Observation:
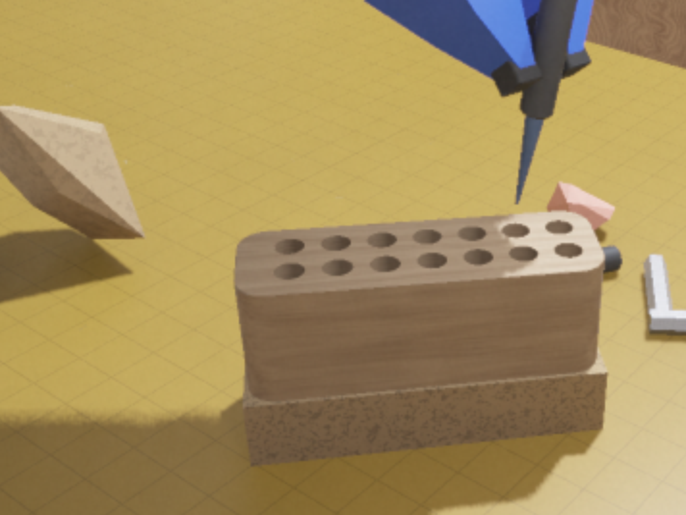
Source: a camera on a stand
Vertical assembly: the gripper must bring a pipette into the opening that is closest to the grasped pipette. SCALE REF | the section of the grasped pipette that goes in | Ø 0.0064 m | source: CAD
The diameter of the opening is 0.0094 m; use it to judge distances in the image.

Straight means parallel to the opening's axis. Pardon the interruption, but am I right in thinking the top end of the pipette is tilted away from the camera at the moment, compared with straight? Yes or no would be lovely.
Yes
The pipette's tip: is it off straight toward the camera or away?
Toward, by 3.0°.
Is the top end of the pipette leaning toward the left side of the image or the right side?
Right side
